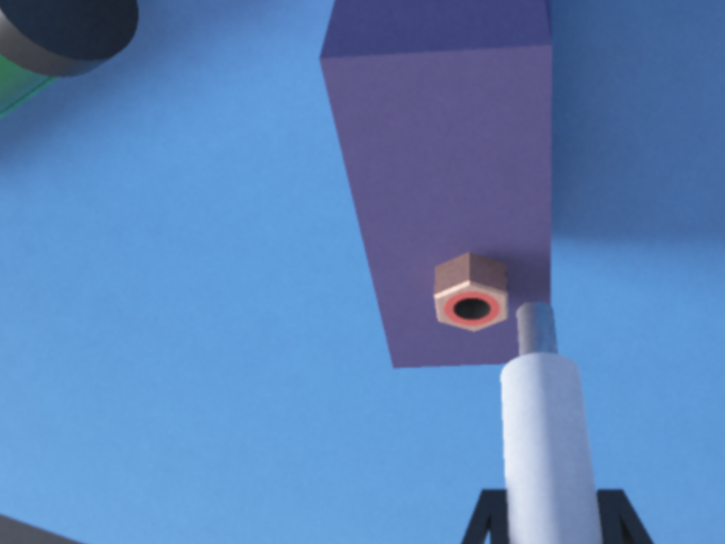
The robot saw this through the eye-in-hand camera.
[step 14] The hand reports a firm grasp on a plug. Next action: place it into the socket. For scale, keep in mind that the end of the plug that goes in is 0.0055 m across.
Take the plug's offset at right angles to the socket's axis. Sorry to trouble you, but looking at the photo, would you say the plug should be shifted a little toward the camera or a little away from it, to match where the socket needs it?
away
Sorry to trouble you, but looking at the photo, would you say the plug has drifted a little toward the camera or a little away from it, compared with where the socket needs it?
toward
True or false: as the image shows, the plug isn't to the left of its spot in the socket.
True
